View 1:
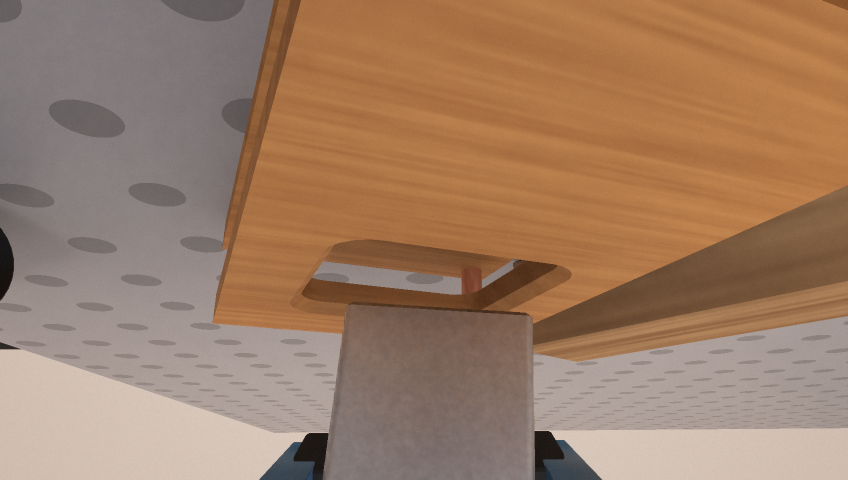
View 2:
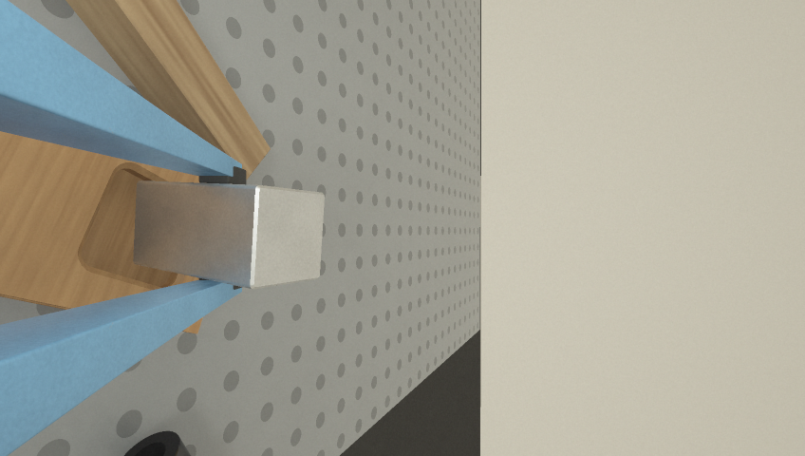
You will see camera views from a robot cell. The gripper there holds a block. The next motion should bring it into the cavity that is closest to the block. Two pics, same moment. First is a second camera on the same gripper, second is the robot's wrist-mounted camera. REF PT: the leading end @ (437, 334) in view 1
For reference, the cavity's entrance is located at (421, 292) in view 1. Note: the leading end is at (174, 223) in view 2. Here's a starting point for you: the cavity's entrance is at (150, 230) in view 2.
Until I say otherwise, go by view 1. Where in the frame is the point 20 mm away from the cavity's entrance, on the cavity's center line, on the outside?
(422, 410)

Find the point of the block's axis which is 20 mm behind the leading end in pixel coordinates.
(430, 453)

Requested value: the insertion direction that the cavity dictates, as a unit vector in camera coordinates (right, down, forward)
[-0.01, -0.93, 0.38]

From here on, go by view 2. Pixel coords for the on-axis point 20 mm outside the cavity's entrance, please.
(188, 230)

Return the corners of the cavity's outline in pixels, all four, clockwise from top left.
(123, 162), (204, 206), (175, 290), (79, 262)

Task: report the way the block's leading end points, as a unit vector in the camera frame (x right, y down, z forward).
[-0.87, -0.08, 0.48]

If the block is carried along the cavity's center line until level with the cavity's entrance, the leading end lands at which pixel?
(162, 223)

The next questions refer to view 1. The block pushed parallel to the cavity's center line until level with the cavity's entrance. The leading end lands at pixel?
(437, 299)

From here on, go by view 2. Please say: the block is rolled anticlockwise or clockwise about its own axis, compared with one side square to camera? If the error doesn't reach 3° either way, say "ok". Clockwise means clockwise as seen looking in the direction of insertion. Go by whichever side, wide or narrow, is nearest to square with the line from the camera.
Anticlockwise

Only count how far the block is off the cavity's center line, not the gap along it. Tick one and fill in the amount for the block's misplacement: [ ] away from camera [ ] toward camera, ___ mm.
Away from camera, 4.8 mm

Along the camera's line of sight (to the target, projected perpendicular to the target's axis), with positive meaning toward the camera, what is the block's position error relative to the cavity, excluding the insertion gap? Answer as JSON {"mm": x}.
{"mm": -4.8}

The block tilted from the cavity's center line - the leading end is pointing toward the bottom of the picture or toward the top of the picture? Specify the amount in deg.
Up, 4°

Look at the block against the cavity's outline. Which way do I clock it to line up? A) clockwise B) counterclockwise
A

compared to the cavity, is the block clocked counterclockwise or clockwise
counterclockwise

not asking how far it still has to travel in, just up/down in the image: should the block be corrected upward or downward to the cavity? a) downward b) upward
a

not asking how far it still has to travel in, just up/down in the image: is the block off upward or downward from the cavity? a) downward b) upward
b
